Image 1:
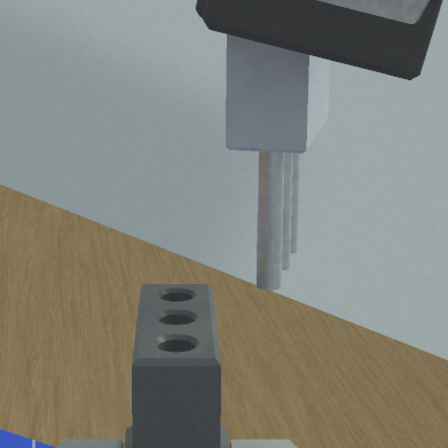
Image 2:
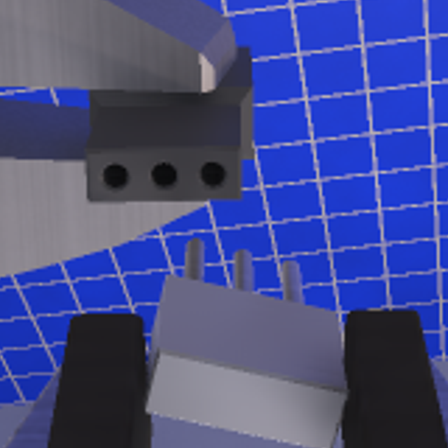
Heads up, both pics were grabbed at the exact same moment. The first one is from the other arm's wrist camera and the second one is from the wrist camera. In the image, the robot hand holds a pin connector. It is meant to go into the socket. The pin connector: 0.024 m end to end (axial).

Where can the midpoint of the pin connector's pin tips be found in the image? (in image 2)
[242, 257]
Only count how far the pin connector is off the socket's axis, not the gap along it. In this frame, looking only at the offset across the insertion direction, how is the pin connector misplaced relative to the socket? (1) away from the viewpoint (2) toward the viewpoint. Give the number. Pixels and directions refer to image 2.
1
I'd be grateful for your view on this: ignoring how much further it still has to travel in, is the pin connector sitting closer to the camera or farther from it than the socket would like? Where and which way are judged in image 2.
farther
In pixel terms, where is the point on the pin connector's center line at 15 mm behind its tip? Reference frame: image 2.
[244, 341]
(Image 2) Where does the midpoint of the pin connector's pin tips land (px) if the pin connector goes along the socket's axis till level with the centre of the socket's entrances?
[242, 251]
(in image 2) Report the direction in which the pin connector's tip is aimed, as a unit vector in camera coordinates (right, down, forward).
[0.01, -0.23, 0.97]
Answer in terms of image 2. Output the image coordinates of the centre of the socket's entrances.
[163, 176]
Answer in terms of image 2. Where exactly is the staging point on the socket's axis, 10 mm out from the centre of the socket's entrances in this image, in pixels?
[156, 220]
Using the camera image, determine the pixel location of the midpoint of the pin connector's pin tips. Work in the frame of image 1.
[278, 267]
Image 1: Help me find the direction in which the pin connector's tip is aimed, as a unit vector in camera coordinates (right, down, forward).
[0.00, 0.98, 0.21]
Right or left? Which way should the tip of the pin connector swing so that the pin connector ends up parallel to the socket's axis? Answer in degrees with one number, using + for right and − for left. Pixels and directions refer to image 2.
0
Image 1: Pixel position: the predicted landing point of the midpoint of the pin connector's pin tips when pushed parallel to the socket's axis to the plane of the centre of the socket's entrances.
[277, 282]
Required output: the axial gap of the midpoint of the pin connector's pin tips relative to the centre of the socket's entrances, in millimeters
1
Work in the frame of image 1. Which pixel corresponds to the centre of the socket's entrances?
[176, 317]
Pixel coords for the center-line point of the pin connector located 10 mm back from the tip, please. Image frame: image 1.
[280, 152]
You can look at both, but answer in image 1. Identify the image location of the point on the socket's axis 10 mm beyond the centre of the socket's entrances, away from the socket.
[176, 190]
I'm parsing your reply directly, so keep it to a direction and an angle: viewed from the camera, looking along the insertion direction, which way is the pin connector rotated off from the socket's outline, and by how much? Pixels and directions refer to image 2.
clockwise 15°
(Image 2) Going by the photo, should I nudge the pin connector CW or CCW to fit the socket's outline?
Nudge it 15° CCW.
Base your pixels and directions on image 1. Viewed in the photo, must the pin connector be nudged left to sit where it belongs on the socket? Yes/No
Yes
